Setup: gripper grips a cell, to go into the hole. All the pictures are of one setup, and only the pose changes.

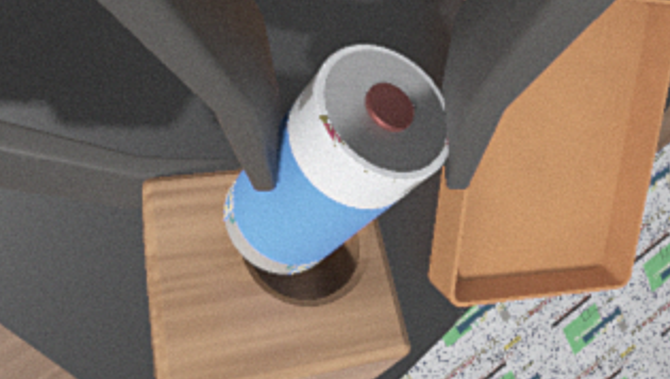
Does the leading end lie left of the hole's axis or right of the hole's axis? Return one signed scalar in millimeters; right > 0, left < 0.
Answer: -8
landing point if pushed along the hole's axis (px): [275, 229]

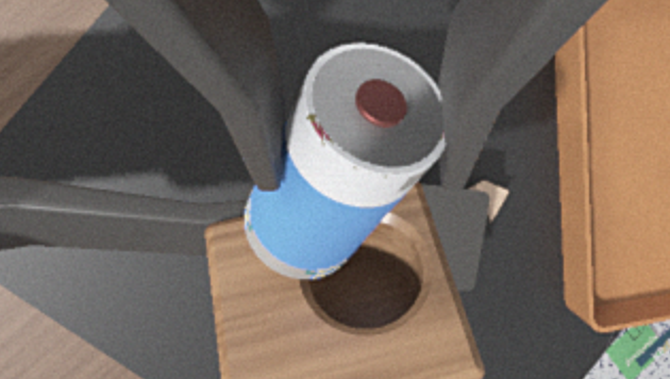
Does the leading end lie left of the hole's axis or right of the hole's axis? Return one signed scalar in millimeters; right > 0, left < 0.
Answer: -14
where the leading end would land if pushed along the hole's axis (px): [304, 240]

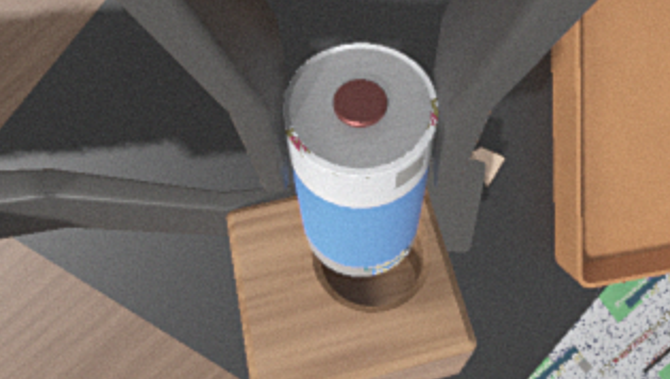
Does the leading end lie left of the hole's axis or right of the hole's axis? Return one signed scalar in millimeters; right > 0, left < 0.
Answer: -3
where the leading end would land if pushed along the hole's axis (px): [361, 252]

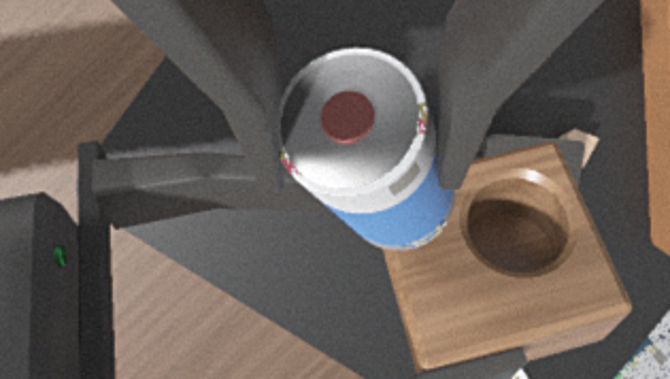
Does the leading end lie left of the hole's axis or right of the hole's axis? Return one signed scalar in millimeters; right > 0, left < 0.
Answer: -29
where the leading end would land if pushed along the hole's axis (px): [402, 233]

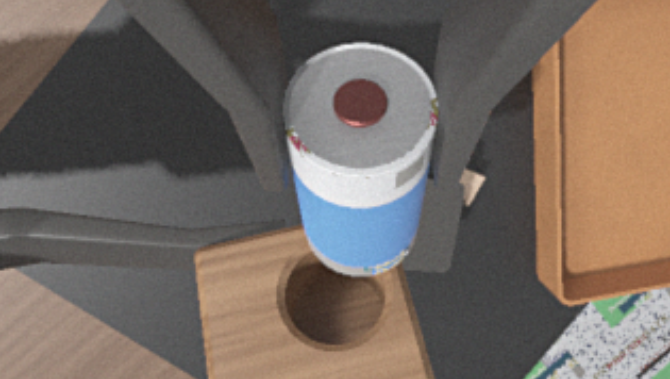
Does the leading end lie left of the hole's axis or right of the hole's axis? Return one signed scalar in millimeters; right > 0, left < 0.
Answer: 7
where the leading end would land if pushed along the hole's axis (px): [361, 264]

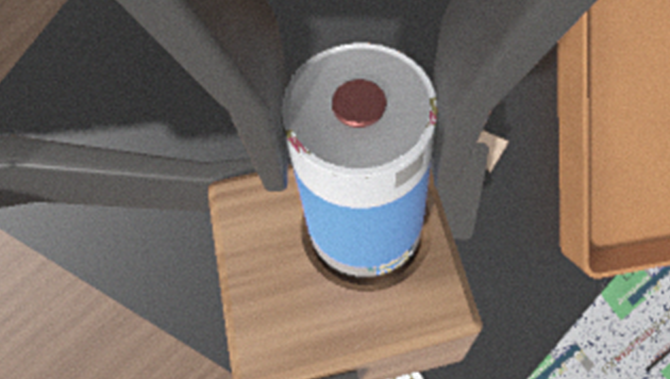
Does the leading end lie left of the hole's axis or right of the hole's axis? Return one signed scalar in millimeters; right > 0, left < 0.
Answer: 0
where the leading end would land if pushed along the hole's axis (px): [365, 226]

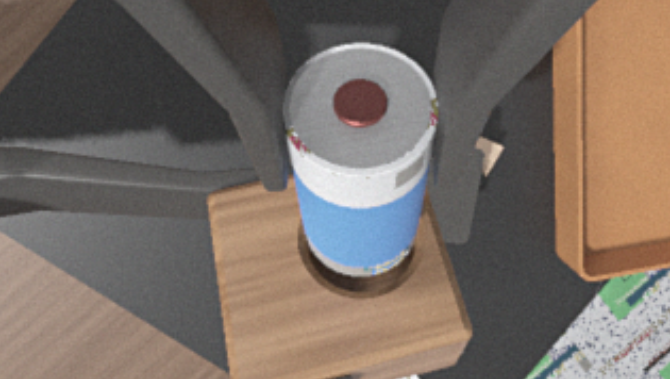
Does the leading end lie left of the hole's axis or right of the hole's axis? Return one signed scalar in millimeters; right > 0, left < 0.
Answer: 0
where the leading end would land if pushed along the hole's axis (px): [361, 234]

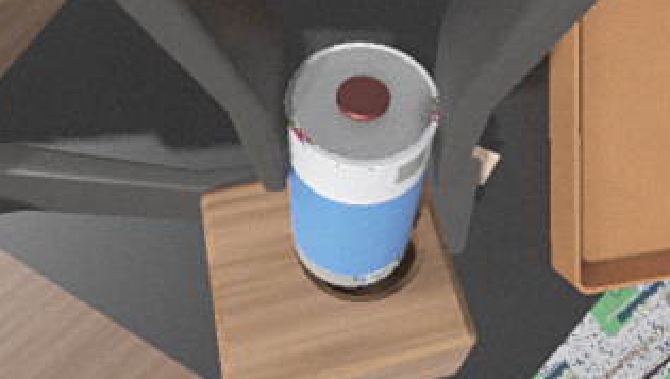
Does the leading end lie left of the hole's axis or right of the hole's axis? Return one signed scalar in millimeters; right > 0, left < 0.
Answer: -2
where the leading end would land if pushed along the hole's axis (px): [350, 237]
